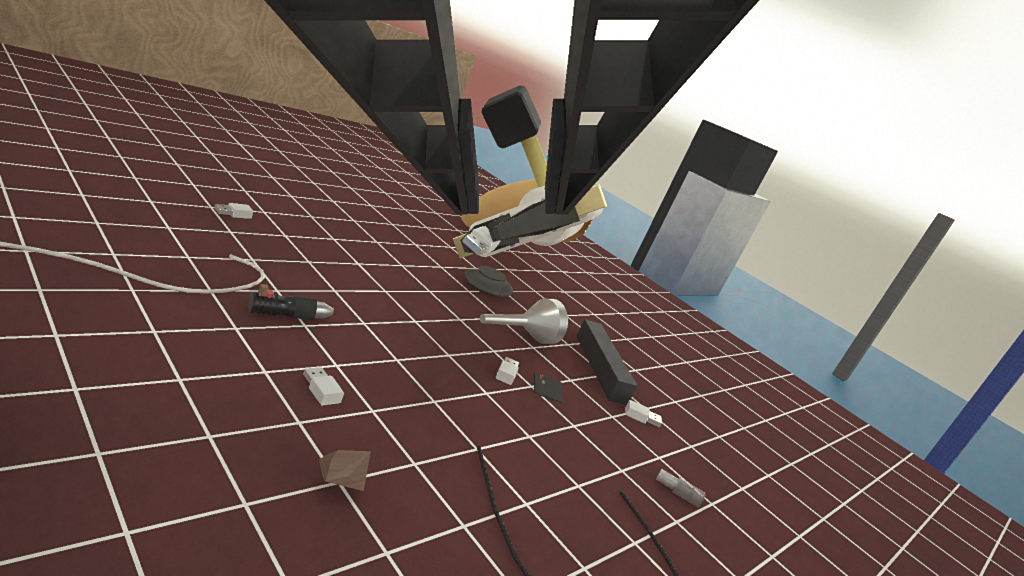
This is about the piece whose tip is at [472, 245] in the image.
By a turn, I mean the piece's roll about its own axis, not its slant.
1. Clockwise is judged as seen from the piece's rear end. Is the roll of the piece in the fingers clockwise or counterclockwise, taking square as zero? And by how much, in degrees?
clockwise, 30°
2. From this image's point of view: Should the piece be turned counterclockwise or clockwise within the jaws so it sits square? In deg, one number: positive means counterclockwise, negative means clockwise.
-30
